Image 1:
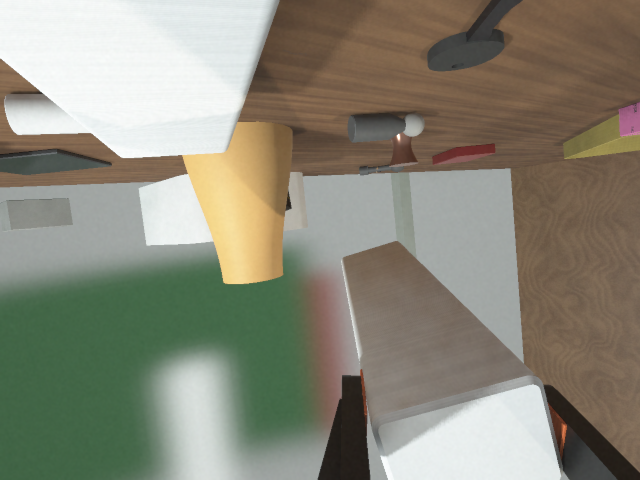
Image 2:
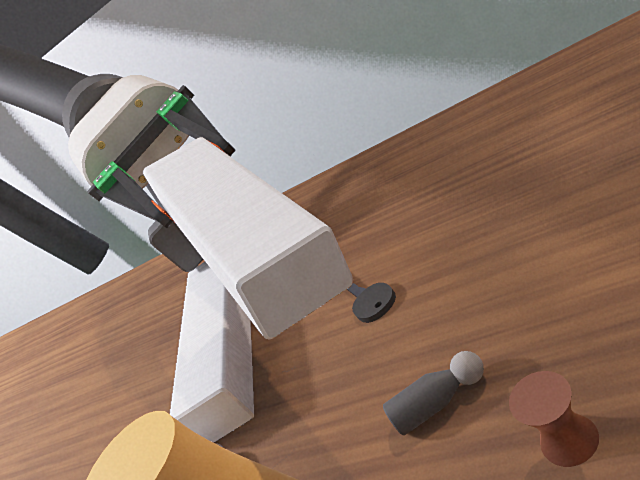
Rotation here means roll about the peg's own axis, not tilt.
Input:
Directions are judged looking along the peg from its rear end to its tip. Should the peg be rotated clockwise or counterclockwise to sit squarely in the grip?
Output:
Clockwise
